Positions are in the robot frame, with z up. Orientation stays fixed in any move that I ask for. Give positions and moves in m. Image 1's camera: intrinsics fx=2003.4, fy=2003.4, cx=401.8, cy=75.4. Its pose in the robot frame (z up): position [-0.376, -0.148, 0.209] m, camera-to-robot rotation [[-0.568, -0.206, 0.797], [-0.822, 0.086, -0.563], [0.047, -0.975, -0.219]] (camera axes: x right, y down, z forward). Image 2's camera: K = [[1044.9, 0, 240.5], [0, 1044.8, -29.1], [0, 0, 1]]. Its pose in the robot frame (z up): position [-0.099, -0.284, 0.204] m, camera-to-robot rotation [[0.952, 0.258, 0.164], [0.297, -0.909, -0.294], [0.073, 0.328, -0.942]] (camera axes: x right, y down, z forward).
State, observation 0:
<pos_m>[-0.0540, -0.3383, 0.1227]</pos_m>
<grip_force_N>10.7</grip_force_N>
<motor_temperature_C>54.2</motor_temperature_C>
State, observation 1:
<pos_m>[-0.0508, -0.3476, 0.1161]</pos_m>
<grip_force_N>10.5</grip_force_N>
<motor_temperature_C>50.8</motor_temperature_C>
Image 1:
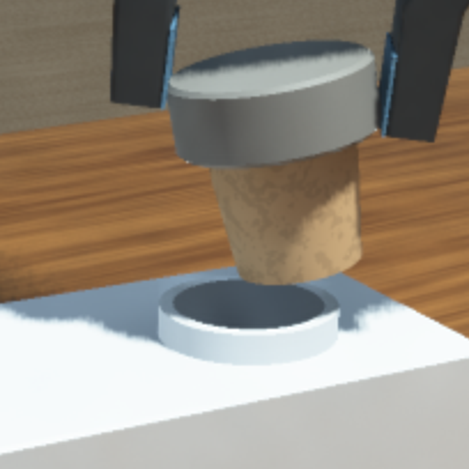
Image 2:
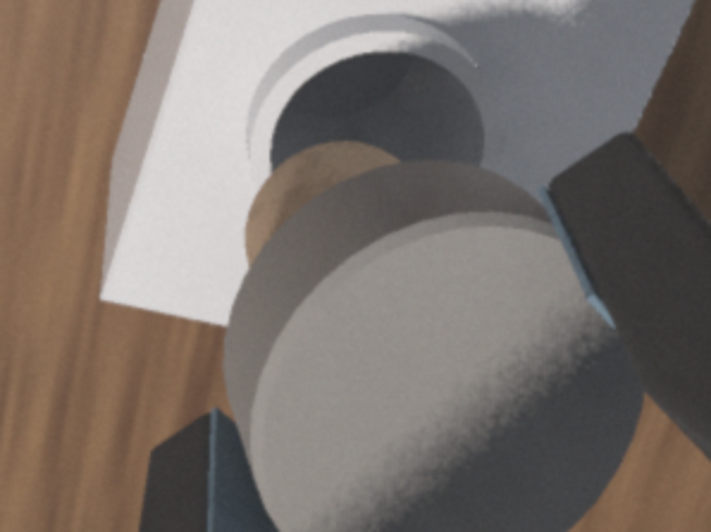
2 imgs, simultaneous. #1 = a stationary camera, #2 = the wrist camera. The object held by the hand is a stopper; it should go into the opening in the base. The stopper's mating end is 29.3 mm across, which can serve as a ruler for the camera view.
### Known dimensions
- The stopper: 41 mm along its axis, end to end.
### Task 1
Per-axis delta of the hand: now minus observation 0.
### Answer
[0.0032, -0.0093, -0.0066]
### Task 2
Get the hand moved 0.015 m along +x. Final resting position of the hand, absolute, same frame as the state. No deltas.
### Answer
[-0.0358, -0.3476, 0.1161]
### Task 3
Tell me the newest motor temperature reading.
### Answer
50.8 C
